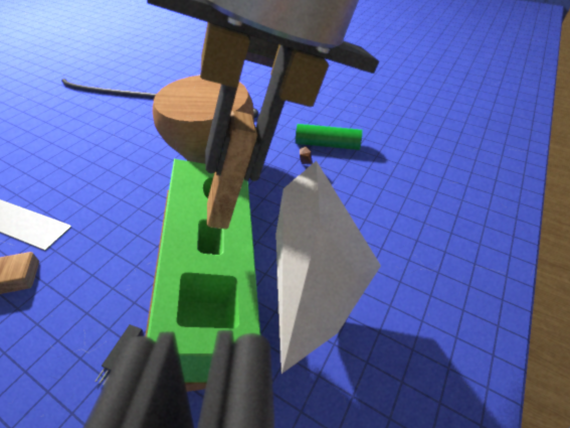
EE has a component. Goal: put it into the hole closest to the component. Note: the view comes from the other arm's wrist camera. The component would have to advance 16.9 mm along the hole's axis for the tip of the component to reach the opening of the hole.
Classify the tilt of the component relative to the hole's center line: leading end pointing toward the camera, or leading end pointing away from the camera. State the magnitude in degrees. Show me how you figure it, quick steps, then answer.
If it were straight, the component would be seen about 44° from end-on
It's seen about 52° from end-on
Its tail end leans 52 - 44 = 8° away from the camera, so its leading end points toward the camera
Answer: Toward, 8 degrees

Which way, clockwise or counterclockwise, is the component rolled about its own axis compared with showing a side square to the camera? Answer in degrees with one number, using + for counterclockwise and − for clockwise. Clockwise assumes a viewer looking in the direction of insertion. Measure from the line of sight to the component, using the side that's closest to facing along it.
11

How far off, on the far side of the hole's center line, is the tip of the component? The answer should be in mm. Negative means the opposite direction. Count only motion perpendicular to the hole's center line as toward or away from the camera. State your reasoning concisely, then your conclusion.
Leading end at [217, 216], hole at [210, 236]
Gap along the axis ≈ 16.9 mm
Pushed straight in, it lands at [211, 235]
Its miss has a component of 1.5 px away from the camera
Scale that way ≈ 1.28 px/mm
Offset = 1.5 / 1.28 = 1.2 mm
Answer: 1.2
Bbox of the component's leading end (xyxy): [208, 203, 226, 229]
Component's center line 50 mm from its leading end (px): [238, 139]
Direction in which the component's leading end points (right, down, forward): [-0.31, 0.79, 0.53]
